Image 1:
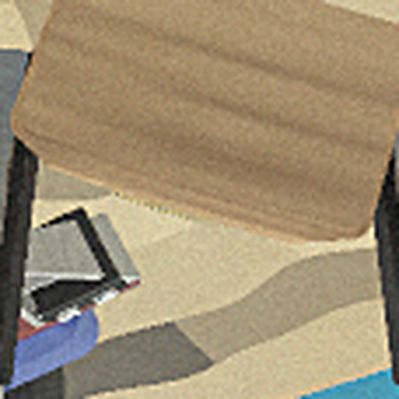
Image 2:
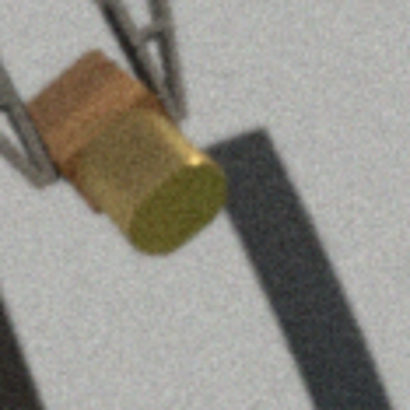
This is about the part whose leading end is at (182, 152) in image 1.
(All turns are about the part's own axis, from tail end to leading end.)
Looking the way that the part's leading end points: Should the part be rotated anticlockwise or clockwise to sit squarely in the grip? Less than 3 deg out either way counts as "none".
Anticlockwise
